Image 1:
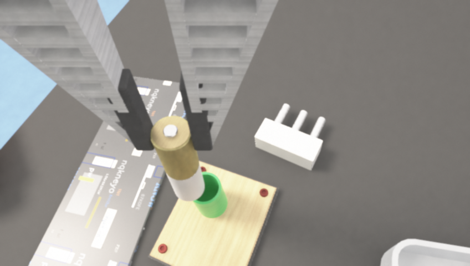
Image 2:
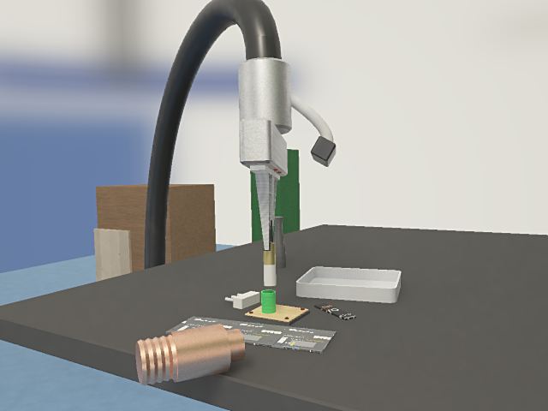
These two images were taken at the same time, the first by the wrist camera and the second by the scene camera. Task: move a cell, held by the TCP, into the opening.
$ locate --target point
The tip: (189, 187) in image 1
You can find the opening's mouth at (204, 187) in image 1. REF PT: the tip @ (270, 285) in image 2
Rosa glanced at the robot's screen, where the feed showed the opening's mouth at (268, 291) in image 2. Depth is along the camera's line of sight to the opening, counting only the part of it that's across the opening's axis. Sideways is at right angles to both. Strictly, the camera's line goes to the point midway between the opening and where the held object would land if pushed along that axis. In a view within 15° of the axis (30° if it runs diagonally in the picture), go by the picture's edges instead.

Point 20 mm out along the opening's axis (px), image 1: (196, 171)
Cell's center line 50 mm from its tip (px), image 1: (170, 132)
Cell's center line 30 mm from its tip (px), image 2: (269, 260)
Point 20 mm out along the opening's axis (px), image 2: (268, 275)
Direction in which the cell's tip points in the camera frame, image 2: [0.02, 1.00, -0.03]
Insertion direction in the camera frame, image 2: [0.02, 1.00, 0.08]
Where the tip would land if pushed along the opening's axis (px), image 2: (270, 292)
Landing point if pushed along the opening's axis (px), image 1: (193, 193)

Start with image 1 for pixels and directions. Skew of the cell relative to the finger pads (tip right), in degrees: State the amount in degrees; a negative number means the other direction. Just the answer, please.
0

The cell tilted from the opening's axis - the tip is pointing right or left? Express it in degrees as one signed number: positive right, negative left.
-5

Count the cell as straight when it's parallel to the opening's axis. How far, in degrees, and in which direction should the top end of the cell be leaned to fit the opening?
5° to the left
